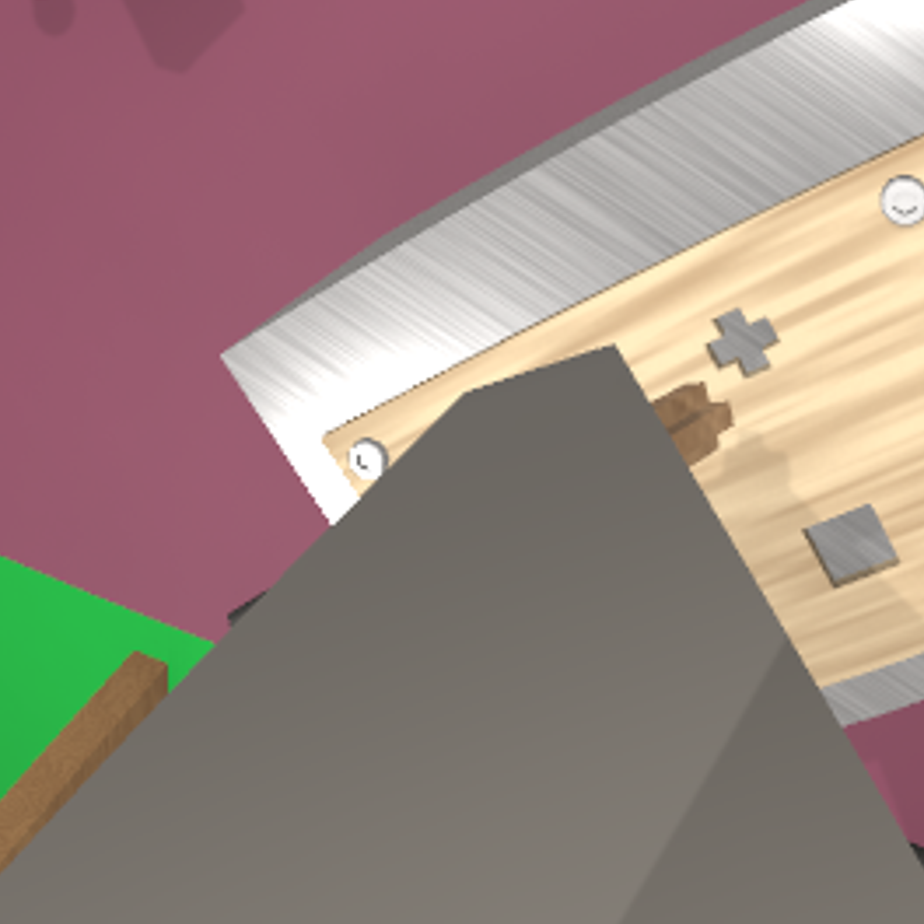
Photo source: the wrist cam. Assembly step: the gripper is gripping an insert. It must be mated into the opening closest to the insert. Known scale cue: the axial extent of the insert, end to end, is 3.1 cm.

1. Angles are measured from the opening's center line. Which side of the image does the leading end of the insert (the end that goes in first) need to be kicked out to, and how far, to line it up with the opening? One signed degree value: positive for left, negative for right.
21°
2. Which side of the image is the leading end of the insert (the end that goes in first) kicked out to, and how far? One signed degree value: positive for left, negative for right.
-21°
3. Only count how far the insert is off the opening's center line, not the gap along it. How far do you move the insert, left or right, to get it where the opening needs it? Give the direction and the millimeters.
1.5 mm right
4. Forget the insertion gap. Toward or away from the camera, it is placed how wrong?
Too far away from the camera
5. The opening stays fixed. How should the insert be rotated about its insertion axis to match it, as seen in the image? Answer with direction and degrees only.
counterclockwise 12 degrees
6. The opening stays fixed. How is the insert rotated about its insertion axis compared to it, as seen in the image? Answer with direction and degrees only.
clockwise 12 degrees
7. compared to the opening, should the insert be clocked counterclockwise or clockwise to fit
counterclockwise
